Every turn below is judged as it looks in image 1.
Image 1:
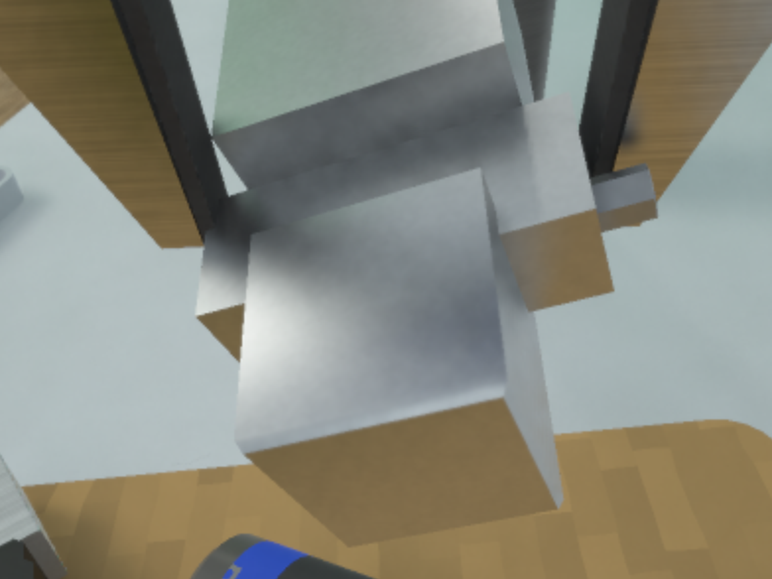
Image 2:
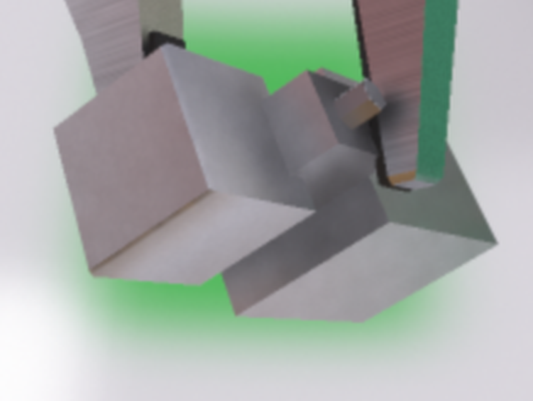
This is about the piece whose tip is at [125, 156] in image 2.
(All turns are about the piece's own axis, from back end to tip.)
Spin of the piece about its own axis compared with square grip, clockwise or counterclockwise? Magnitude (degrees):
Counterclockwise, 18°

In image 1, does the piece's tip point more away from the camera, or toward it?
Toward

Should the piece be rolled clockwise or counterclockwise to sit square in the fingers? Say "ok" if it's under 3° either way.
Clockwise
